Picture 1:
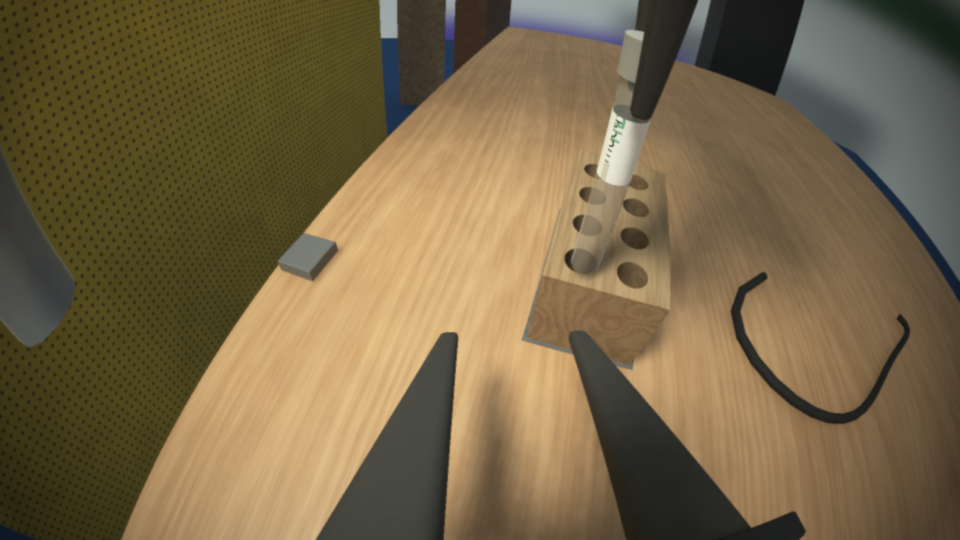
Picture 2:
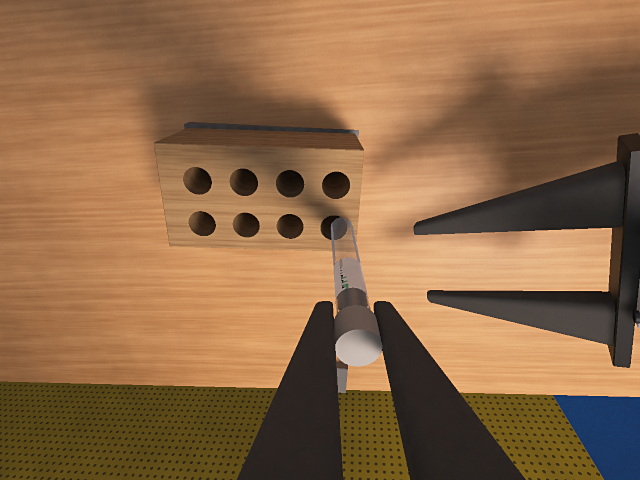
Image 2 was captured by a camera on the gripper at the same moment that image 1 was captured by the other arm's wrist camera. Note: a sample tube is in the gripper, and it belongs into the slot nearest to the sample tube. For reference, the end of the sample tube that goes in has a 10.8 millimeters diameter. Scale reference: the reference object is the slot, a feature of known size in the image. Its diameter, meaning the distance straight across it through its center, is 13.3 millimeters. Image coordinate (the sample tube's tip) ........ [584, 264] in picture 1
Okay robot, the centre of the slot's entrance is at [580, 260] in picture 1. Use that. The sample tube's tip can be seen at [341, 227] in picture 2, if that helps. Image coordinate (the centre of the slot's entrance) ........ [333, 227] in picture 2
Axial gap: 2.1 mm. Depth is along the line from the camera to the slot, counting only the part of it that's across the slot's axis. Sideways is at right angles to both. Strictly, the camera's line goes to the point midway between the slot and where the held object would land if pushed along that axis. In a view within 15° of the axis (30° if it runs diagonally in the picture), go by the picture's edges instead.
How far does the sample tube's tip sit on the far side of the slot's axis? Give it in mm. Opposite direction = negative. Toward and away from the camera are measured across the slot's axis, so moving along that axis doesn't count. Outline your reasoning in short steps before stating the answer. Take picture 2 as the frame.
Picture 2: leading end at [341, 227], slot at [333, 227]
Picture 1: leading end at [584, 264], slot at [580, 260]
Let g be the gap along the axis, d the offset away from picture 2's camera, and s the offset to the right in picture 2
s ≈ 3.9 mm
In picture 2 it looks -0.1 mm out along the axis: 0.39 g + 0.92 d - 0.03 s = -0.1
In picture 1 it looks -1.1 mm out along the axis: 0.69 g - 0.18 d - 0.7 s = -1.1
Solving: g = 2.1 mm, d = -0.9 mm
Answer: -0.9
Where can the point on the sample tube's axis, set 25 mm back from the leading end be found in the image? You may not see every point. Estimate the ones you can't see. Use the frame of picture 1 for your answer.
[600, 216]
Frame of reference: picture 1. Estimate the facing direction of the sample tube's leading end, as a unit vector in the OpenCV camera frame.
[-0.02, 0.64, 0.77]
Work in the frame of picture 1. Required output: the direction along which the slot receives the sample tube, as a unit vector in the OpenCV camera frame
[-0.02, 0.64, 0.77]
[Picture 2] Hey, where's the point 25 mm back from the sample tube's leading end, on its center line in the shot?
[344, 249]
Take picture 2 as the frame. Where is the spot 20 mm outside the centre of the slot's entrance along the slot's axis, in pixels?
[335, 245]
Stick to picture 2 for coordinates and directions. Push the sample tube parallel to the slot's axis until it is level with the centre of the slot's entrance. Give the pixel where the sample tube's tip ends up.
[341, 225]
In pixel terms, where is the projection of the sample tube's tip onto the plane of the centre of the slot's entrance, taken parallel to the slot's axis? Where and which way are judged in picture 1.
[583, 268]
